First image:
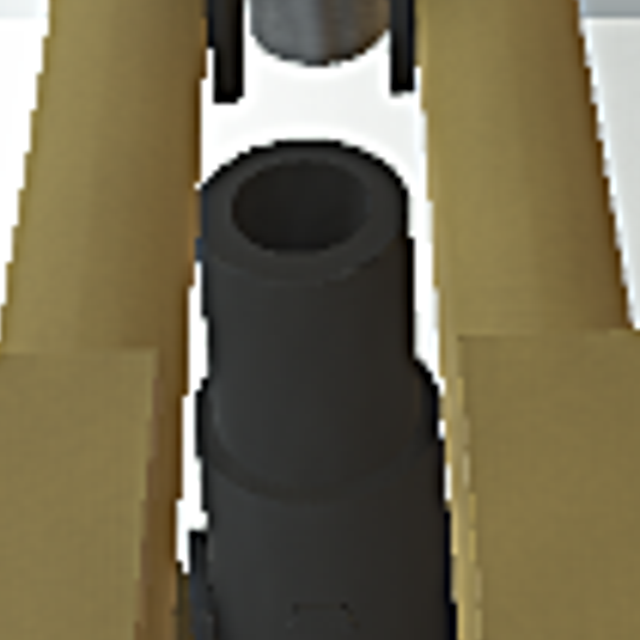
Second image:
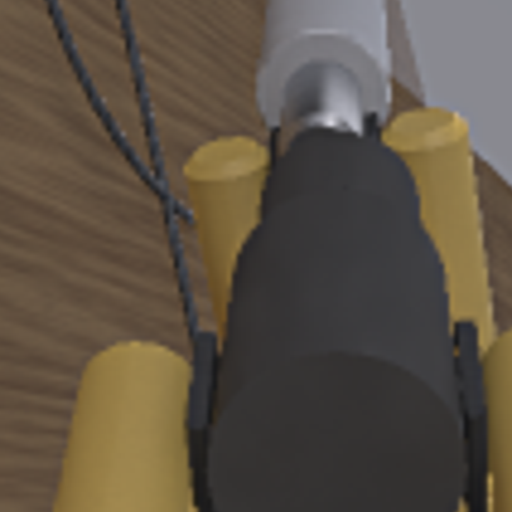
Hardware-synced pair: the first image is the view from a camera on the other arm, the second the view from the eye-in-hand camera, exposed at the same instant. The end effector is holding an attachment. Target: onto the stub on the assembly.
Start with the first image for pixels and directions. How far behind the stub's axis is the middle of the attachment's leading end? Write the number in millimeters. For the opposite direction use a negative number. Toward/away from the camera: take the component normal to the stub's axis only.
0.4

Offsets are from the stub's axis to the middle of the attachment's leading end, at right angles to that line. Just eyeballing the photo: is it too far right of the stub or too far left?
It's too far left.

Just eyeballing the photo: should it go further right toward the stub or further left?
It should go further right.

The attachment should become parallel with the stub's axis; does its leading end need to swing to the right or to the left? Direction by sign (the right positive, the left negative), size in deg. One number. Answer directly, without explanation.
0

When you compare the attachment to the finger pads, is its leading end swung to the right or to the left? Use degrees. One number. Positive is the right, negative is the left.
0

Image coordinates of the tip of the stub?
(319,34)

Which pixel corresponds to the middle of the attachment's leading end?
(300,205)

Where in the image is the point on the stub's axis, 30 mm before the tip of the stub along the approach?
(338,301)

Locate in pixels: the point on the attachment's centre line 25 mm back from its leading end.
(316,409)

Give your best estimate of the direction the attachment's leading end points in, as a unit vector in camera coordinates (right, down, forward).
[-0.07, -0.82, -0.57]

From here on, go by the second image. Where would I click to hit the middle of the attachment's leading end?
(339,206)

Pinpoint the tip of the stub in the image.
(320,158)

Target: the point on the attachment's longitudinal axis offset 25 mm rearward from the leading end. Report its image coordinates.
(339,291)

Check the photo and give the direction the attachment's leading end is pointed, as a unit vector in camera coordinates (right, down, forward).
[0.02, -0.44, 0.90]

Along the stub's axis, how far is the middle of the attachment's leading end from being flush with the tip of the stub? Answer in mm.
18.7 mm

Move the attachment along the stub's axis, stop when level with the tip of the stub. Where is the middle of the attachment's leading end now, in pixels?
(340,153)

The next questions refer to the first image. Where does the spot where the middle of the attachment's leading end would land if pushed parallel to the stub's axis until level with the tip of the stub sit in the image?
(287,34)

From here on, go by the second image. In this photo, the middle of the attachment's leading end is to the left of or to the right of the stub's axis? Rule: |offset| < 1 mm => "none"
right

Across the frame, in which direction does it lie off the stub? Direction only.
right
